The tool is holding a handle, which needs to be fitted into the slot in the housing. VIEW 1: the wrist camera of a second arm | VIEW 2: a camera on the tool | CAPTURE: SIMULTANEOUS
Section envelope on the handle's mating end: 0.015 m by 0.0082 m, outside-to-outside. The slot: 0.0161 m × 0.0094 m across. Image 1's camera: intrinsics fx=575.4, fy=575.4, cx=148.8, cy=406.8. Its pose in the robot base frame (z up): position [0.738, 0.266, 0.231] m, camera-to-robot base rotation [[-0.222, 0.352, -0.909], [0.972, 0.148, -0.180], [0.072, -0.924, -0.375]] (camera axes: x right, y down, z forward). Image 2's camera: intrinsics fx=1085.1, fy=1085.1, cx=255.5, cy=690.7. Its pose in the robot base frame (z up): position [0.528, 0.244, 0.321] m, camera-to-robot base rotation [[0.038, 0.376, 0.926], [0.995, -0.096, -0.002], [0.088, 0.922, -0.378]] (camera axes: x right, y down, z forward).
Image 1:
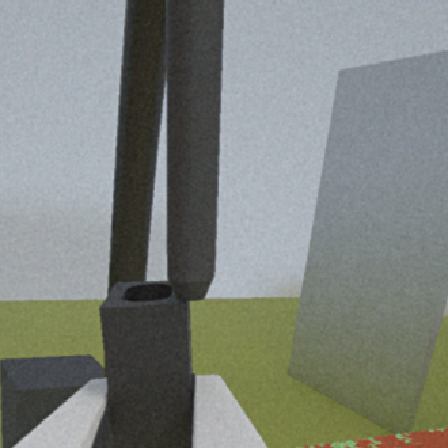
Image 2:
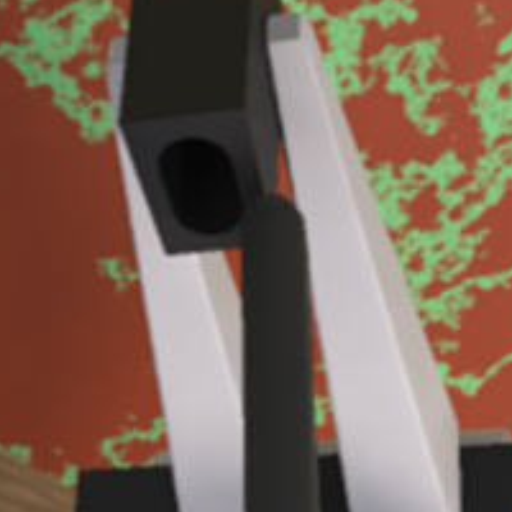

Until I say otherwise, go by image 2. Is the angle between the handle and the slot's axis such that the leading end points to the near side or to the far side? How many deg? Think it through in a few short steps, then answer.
If it were straight, the handle would be seen about 47° from end-on
It's seen about 48° from end-on
Its tail end leans 48 - 47 = 1° to the far side, so its leading end points to the near side
Answer: 1° to the near side
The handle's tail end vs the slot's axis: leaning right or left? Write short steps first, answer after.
Leading end at (275, 218)
30 mm back along its center line: (280, 420)
If it were straight, that would be at (266, 418)
The difference has a component of 13.6 px right
At about 8.31 px/mm, that's 13.6 / 8.31 = 1.6 mm
Its tail end leans asin(1.6 / 30) = 3° that way, so its leading end points left
Answer: right
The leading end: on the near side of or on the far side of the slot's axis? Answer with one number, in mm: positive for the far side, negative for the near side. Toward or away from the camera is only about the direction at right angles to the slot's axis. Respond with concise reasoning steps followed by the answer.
Image 2: leading end at (275, 218), slot at (201, 188)
Image 1: leading end at (191, 295), slot at (148, 292)
Let g be the gap along the axis, d the offset away from image 2's camera, and s the offset to the right in image 2
s ≈ 9.5 mm
In image 2 it looks 2.6 mm out along the axis: 0.72 g + 0.69 d - 0.03 s = 2.6
In image 1 it looks -1.0 mm out along the axis: 0.98 g - 0.19 d - 0.07 s = -1.0
Solving: g = 0.4 mm, d = 3.8 mm
Answer: 3.8
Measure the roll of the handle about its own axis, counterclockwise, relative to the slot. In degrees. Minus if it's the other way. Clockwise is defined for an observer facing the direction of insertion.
-3
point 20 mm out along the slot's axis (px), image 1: (140, 179)
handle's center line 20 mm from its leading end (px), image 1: (193, 175)
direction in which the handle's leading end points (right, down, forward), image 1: [0.02, 0.91, 0.42]
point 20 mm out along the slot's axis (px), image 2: (192, 320)
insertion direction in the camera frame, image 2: [0.04, -0.94, 0.33]
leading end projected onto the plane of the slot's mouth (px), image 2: (275, 216)
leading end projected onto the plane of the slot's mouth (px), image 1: (191, 297)
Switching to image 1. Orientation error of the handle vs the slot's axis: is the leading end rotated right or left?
left
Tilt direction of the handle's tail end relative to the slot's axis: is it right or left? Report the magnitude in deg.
3° right
